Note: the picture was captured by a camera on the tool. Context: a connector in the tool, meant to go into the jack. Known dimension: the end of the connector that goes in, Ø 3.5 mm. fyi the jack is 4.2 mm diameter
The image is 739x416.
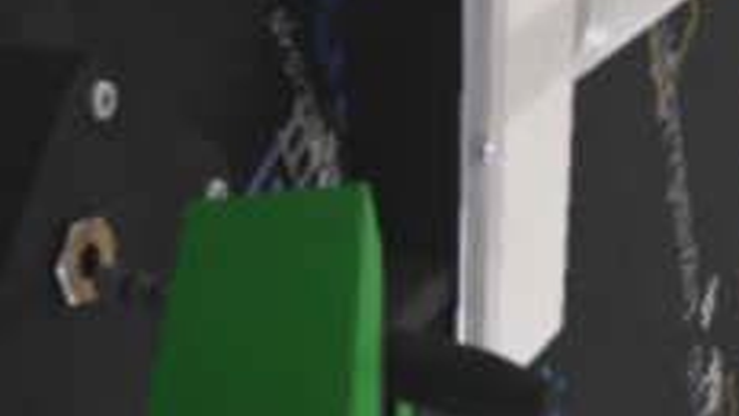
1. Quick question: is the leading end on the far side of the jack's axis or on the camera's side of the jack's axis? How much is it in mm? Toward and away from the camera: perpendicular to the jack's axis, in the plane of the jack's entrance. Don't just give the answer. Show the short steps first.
Leading end at [98, 278], jack at [89, 261]
Gap along the axis ≈ 2.5 mm
Pushed straight in, it lands at [79, 274]
Its miss has a component of 7.0 px towards the camera
Scale that way ≈ 5.2 px/mm
Offset = 7.0 / 5.2 = 1.3 mm
Final answer: 1.3 mm to the camera's side

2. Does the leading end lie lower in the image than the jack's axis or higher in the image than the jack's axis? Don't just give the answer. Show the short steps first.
Leading end at [98, 278], jack at [89, 261]
Gap along the axis ≈ 2.5 mm
Pushed straight in, it lands at [79, 274]
Its miss has a component of 14.7 px down in the image
Scale that way ≈ 9.25 px/mm
Offset = 14.7 / 9.25 = 1.6 mm
Final answer: Lower

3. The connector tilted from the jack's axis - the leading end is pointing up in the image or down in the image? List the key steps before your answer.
Leading end at [98, 278]
50 mm back along its center line: [528, 399]
If it were straight, that would be at [538, 366]
The difference has a component of 34.8 px down in the image
At about 10.71 px/mm, that's 34.8 / 10.71 = 3.2 mm
Its back end leans asin(3.2 / 50) = 4° that way, so its leading end points up in the image
Final answer: Up

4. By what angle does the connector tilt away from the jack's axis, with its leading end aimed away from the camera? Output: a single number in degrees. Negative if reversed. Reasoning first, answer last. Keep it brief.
If it were straight, the connector would be seen about 56° from end-on
It's seen about 55° from end-on
Its back end leans 56 - 55 = 1° towards the camera, so its leading end points away from the camera
Final answer: 1
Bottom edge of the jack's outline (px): [85, 280]
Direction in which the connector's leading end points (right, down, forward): [-0.88, -0.21, 0.43]
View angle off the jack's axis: 56 deg
